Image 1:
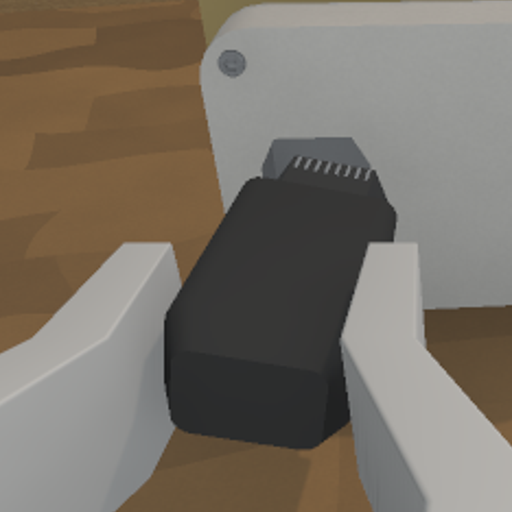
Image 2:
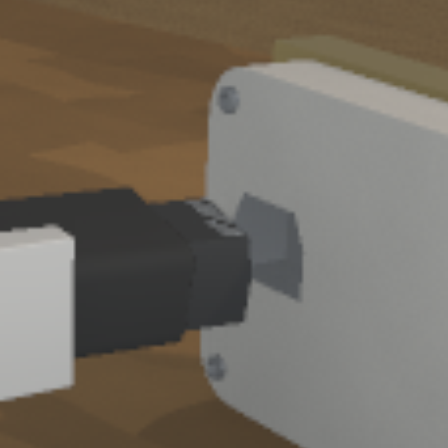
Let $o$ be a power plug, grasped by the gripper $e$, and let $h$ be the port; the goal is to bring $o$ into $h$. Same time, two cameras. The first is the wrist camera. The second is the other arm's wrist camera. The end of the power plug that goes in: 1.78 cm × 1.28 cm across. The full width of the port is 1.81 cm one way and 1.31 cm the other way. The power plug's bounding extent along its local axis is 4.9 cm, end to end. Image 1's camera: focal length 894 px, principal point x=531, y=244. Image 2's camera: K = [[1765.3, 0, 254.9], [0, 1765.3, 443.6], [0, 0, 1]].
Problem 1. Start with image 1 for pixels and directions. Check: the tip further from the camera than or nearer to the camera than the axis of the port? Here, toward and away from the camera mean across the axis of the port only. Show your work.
Image 1: tip at x=331, y=197, port at x=316, y=173
Image 2: tip at x=222, y=254, port at x=266, y=244
Let g be the gap along the axis, d the offset away from image 1's camera, and s the offset to the right in image 1
s ≈ 3.1 mm
In image 1 it looks 3.3 mm out along the axis: 0.46 g + 0.89 d - 0.02 s = 3.3
In image 2 it looks 6.7 mm out along the axis: 0.81 g + 0.36 d - 0.46 s = 6.7
Solving: g = 10.8 mm, d = -1.8 mm
Answer: nearer
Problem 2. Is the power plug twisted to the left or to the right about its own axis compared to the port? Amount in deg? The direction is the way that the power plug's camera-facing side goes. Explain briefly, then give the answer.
Across its tip, its midline runs from x=275, y=187 to x=387, y=207
Matched to the port, that would run from x=275, y=197 to x=387, y=198
So it's rolled about 11° to the right
Answer: 11° right
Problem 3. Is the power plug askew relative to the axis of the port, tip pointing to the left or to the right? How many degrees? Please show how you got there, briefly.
Tip at x=331, y=197
30 mm back along its center line: x=287, y=306
If it were straight, that would be at x=311, y=305
The difference has a component of 22.9 px to the left
At about 7.9 px/mm, that's 22.9 / 7.9 = 2.9 mm
Its back end leans asin(2.9 / 30) = 6° that way, so its tip points to the right
Answer: 6° right
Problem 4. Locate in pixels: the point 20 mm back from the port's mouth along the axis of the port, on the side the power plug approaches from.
x=303, y=232
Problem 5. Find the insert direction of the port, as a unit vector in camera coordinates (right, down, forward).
[-0.10, -0.51, 0.85]
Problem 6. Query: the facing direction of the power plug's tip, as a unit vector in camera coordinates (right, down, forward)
[0.00, -0.52, 0.86]
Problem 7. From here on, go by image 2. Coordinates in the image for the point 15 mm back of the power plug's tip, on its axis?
x=131, y=266
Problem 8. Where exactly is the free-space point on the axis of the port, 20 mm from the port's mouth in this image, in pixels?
x=156, y=263
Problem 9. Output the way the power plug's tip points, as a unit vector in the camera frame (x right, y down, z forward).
[0.86, -0.16, 0.49]
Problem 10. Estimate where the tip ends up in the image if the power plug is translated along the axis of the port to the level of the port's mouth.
x=281, y=244
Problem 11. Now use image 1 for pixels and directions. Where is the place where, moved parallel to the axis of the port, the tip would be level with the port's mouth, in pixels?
x=337, y=167
